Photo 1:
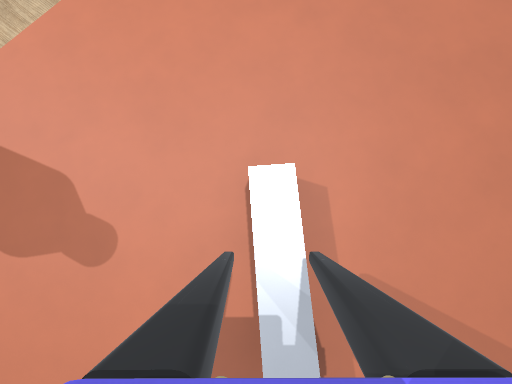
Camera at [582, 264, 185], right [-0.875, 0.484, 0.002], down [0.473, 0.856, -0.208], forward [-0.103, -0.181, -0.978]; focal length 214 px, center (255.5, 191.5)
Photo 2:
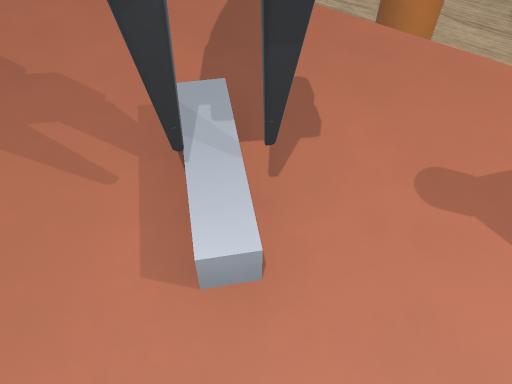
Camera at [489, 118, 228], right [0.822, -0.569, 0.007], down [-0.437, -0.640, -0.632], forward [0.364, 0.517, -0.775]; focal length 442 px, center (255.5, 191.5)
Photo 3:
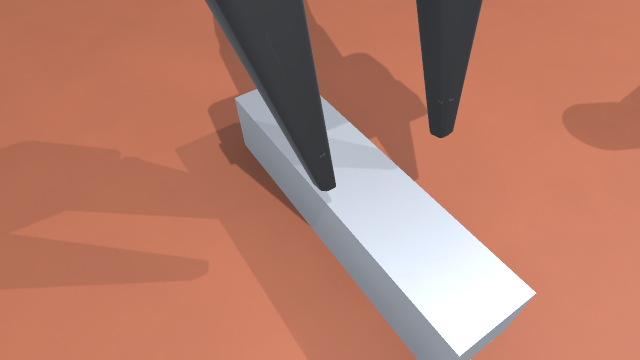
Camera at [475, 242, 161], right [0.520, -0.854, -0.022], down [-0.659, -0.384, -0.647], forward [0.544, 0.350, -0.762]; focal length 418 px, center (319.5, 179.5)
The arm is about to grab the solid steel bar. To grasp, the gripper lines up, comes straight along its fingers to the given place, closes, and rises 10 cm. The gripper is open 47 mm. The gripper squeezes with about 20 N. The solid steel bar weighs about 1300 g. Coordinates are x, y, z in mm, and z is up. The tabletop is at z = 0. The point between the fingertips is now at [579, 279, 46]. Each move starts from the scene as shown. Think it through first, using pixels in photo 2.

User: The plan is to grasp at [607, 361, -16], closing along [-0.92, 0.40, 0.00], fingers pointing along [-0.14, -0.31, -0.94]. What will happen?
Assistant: Open fingertips: [174, 130] and [232, 123]
Their height above the table: -16 mm
Way in: a finger hits the table at [231, 101].
Answer: A finger hits the table on the way in.

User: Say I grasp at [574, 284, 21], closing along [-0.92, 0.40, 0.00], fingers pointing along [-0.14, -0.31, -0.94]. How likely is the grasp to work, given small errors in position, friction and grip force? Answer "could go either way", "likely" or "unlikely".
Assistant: Open fingertips: [177, 177] and [251, 166]
Their height above the table: 21 mm
Way in: clear.
The fingers overlap it by 13 mm from their tips.
Width at the pads: 35 mm
Once gripped, the pads press on it head-on.
Weight: about 1300 g
Center of mass: [214, 170]
The pads can hold that.
Answer: likely
